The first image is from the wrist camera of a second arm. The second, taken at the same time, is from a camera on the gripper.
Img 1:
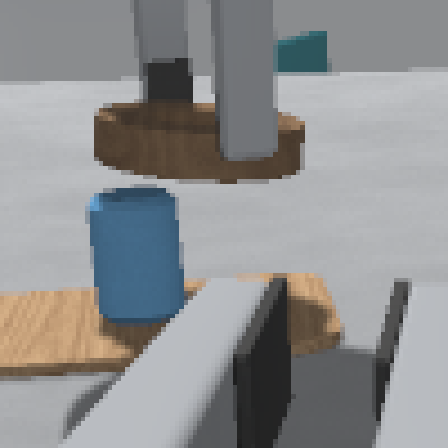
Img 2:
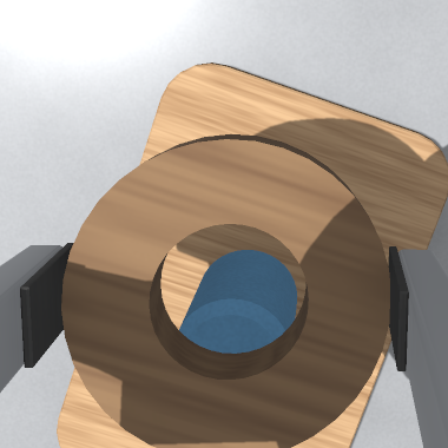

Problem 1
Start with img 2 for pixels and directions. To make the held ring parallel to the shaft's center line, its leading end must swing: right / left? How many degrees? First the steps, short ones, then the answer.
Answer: Leading end at (234, 282)
10 mm back along its center line: (229, 301)
If it were straight, that would be at (225, 309)
The difference has a component of 2.1 px right
At about 6.75 px/mm, that's 2.1 / 6.75 = 0.3 mm
Its back end leans asin(0.3 / 10) = 2° that way, so its leading end points left
Final answer: 2° right
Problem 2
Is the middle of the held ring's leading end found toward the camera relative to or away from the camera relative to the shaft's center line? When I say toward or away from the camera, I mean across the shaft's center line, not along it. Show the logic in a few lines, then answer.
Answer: Img 2: leading end at (234, 282), shaft at (230, 360)
Img 1: leading end at (197, 161), shaft at (130, 193)
Let g be the gap along the axis, d the offset away from img 2's camera, and s the offset to the right in img 2
s ≈ -3.2 mm
In img 2 it looks -11.6 mm out along the axis: 0.48 g + 0.87 d + 0.02 s = -11.6
In img 1 it looks 6.0 mm out along the axis: 0.98 g - 0.17 s = 6.0
Solving: g = 5.6 mm, d = -16.3 mm
Final answer: toward
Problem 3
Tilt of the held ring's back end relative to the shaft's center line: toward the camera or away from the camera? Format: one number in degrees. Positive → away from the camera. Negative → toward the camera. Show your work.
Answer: If it were straight, the held ring would be seen about 24° from end-on
It's seen about 16° from end-on
Its back end leans 24 - 16 = 8° toward the camera, so its leading end points away from the camera
Final answer: -8
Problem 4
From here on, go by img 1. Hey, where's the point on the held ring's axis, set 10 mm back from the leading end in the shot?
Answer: (200, 118)
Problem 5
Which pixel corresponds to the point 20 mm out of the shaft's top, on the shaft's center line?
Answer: (122, 105)
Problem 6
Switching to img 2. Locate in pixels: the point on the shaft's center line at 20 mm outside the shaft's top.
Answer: (212, 428)
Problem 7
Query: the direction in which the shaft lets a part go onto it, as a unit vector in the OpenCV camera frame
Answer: [-0.02, -0.16, 0.99]
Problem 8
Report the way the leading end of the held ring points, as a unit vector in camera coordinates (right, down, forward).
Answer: [-0.08, -0.05, 1.00]
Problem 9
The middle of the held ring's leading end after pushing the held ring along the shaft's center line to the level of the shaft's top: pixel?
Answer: (238, 269)
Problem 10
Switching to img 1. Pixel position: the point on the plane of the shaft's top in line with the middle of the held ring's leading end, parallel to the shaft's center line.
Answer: (199, 185)
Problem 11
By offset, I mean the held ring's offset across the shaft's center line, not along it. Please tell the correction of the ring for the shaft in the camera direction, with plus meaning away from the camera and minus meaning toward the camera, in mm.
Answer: -3.4 mm
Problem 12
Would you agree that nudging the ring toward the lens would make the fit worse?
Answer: No
